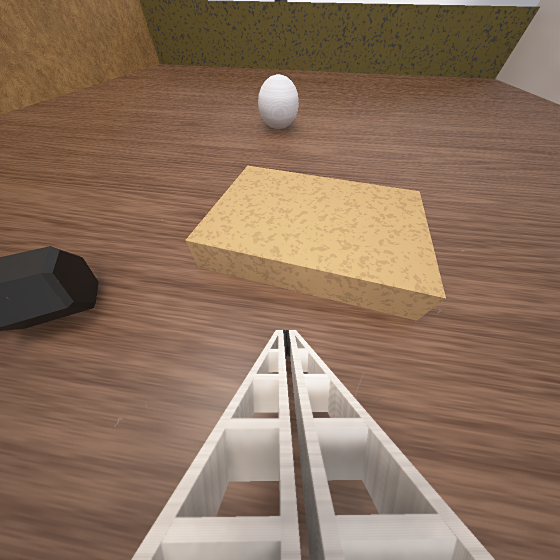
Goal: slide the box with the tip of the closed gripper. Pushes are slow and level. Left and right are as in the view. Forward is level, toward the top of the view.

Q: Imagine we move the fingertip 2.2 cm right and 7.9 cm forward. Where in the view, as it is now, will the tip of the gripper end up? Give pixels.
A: (311, 239)

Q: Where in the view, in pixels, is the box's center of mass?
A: (315, 227)

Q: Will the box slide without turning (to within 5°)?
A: Yes.

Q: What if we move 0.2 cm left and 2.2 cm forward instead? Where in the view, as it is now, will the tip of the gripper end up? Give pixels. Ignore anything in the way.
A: (282, 300)

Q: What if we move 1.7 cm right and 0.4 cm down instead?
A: (313, 337)

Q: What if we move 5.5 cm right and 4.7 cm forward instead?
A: (361, 271)

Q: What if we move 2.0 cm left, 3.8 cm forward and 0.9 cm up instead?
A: (255, 272)

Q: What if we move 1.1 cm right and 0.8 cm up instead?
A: (307, 329)

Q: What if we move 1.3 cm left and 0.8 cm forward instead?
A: (264, 321)
